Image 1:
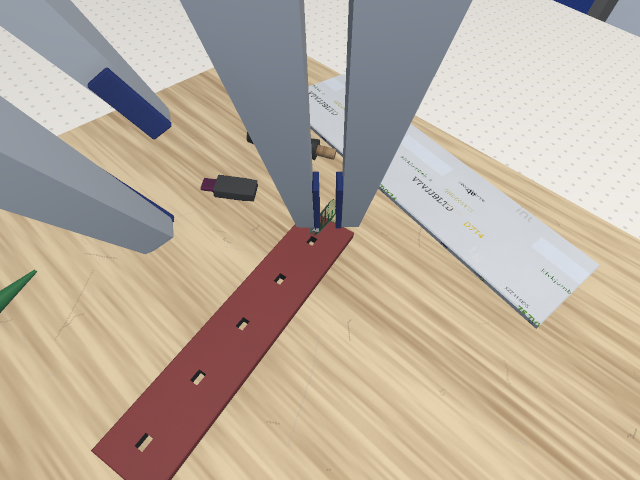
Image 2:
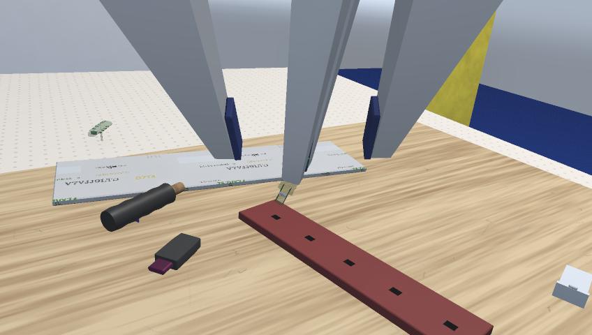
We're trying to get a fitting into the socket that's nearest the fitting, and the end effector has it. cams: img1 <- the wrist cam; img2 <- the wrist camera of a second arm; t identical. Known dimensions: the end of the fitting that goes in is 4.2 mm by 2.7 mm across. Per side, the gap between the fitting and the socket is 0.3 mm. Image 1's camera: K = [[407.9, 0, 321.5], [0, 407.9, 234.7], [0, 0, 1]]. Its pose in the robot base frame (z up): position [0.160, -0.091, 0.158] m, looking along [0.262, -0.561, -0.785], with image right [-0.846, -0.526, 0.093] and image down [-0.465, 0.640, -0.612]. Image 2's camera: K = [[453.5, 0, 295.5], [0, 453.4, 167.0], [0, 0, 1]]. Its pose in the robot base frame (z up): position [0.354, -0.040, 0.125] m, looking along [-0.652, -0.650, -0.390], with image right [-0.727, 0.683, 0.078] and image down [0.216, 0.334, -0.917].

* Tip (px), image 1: (312, 230)
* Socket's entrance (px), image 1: (311, 240)
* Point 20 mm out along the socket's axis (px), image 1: (315, 212)
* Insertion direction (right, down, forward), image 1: [-0.09, 0.61, 0.79]
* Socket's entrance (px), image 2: (275, 217)
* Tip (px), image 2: (278, 203)
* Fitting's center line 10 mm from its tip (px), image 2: (287, 186)
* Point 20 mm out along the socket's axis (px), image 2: (278, 182)
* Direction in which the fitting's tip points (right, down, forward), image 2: [-0.44, 0.86, 0.24]
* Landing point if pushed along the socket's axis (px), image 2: (277, 217)
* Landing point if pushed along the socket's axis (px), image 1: (311, 242)
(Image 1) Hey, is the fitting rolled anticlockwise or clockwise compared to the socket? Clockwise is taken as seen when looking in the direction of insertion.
Anticlockwise
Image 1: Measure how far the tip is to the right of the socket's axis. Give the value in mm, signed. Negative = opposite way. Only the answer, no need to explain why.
-0.2
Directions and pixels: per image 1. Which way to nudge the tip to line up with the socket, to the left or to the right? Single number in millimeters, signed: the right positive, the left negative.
0.2
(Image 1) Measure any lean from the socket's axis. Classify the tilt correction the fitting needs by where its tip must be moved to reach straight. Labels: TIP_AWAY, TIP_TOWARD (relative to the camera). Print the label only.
TIP_TOWARD
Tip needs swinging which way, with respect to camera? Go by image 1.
Toward the camera.
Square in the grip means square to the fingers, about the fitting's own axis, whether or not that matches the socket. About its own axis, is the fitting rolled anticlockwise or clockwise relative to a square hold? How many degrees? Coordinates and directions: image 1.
Hard to tell from this view: probably between 37° clockwise and 6° clockwise. I'd look again from closer, or from another side.
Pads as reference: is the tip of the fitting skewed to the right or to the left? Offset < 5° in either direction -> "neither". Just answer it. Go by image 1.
Left
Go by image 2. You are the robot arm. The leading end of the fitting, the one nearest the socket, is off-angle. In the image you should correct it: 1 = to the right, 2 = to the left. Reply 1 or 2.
1
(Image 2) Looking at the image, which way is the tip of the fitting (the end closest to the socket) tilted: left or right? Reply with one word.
left
